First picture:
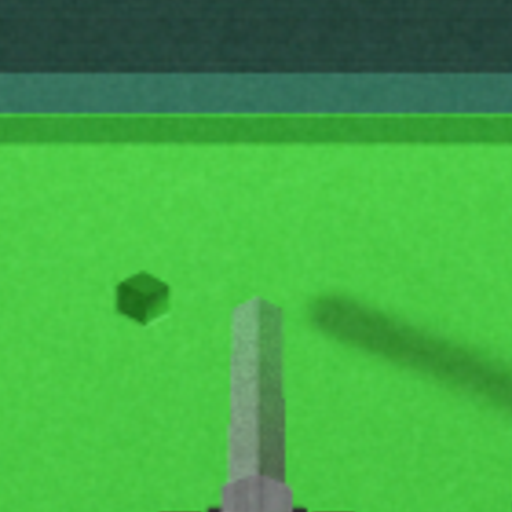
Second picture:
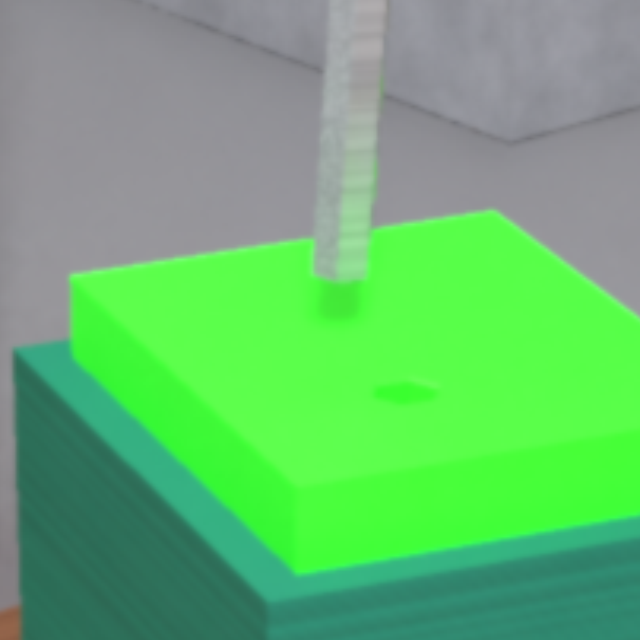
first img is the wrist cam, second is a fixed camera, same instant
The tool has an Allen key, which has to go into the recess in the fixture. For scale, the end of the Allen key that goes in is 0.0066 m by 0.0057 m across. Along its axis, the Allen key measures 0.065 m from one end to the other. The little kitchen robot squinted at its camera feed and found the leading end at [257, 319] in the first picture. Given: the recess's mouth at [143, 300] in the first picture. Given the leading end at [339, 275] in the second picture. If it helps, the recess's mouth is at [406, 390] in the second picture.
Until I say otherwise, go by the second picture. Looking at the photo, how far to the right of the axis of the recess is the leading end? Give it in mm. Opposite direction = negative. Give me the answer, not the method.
-6.9

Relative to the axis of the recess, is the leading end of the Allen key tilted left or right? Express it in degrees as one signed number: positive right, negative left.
-3.6

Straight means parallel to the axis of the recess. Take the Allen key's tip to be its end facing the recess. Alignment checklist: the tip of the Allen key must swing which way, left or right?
right

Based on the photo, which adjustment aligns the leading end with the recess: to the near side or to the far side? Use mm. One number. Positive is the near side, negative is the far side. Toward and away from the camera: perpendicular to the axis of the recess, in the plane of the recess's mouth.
11.7

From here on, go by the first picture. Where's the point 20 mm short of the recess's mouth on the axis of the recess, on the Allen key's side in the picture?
[133, 385]

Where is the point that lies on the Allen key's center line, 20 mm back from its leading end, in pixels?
[257, 421]

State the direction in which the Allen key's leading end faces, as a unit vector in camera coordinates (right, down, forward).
[0.00, -0.38, 0.92]

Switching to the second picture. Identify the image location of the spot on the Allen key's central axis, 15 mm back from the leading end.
[350, 133]

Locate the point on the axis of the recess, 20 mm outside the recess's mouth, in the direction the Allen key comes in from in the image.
[408, 201]

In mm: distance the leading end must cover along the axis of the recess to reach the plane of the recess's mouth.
8.0 mm

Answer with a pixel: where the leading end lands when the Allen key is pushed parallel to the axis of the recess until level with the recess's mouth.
[339, 349]

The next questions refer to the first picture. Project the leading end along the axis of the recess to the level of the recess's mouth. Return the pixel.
[257, 287]

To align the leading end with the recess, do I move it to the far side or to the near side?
far side

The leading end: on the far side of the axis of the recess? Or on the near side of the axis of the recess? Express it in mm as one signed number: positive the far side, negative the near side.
-2.5
